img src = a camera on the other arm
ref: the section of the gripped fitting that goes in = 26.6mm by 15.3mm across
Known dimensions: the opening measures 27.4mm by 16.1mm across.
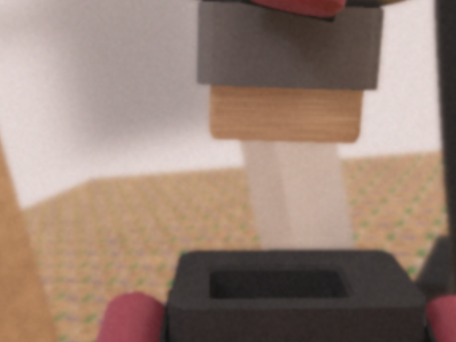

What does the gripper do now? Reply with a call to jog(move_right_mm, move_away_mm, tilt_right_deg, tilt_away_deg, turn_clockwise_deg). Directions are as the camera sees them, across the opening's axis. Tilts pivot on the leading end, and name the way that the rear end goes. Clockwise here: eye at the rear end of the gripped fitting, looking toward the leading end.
jog(-0.6, 4.8, -2, 3, 0)

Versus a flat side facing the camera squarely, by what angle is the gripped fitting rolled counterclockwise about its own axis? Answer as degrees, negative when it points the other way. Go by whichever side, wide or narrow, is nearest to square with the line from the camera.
5.1
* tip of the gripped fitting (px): x=281, y=133
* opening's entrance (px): x=276, y=280
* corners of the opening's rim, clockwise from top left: x=210, y=266, x=336, y=265, x=351, y=295, x=207, y=296
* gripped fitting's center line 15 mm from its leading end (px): x=285, y=51
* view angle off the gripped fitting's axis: 79.1 deg
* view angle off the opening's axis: 68.1 deg
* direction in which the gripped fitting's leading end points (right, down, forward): [-0.04, 0.97, 0.25]
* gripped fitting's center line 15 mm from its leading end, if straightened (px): x=282, y=51
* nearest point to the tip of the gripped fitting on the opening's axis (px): x=278, y=130
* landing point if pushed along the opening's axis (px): x=279, y=289
